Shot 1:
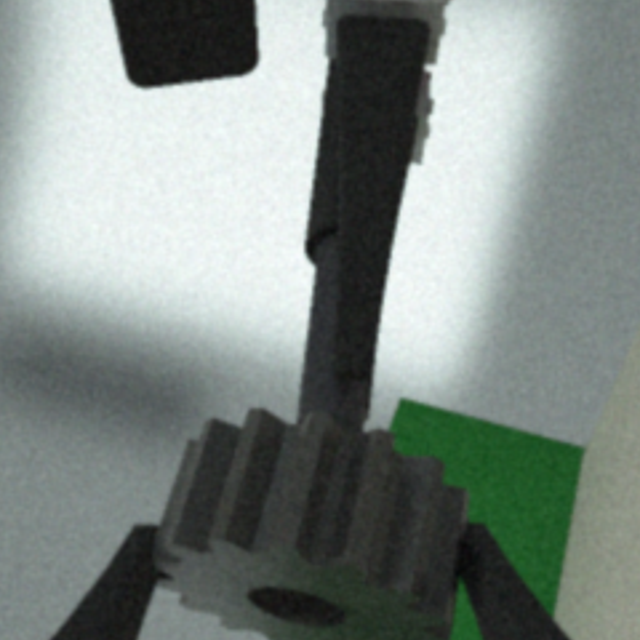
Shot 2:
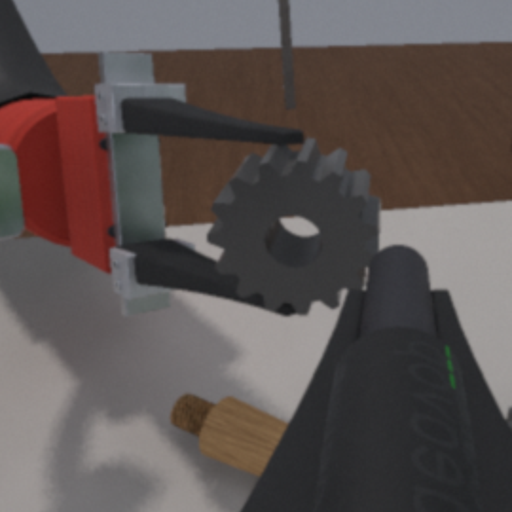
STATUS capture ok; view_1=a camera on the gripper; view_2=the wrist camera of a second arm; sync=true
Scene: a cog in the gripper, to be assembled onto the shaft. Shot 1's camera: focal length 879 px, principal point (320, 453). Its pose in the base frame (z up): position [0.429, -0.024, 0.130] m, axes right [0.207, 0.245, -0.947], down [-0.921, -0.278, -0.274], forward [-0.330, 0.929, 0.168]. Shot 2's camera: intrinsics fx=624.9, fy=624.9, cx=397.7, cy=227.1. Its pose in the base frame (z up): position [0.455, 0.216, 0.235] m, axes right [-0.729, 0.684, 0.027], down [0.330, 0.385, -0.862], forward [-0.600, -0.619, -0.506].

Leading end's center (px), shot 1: (326, 487)
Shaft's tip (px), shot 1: (329, 432)
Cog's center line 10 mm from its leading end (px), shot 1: (311, 547)
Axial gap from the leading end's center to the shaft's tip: 25.0 mm

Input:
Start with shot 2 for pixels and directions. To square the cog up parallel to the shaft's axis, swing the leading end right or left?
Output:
Left

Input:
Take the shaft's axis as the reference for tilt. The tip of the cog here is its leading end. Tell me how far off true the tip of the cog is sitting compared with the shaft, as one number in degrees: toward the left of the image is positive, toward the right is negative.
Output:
-2°

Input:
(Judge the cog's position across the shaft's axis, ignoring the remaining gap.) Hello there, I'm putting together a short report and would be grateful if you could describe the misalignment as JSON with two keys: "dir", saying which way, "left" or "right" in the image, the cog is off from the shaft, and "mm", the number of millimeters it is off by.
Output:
{"dir": "left", "mm": 25.6}

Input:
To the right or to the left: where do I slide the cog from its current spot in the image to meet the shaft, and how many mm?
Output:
To the right, 25.6 mm
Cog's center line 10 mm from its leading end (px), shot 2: (299, 226)
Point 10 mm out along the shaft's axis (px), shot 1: (324, 478)
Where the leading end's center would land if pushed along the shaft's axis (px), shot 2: (275, 278)
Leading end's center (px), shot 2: (293, 242)
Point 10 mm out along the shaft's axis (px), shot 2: (398, 257)

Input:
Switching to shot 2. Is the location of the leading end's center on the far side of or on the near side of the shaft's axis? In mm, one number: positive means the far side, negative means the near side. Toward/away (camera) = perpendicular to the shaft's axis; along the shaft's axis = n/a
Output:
8.1
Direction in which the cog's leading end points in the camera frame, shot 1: [0.22, -0.86, 0.47]
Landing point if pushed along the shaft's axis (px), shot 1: (339, 353)
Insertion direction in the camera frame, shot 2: [0.00, 0.29, -0.96]

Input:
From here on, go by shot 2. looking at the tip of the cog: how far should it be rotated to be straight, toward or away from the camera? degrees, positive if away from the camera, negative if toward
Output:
-7°

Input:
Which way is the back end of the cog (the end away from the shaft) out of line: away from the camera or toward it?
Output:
Toward it
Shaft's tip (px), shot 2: (398, 273)

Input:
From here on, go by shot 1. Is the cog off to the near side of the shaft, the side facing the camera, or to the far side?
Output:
near

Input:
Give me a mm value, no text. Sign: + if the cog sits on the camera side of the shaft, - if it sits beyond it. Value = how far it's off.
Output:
26.9
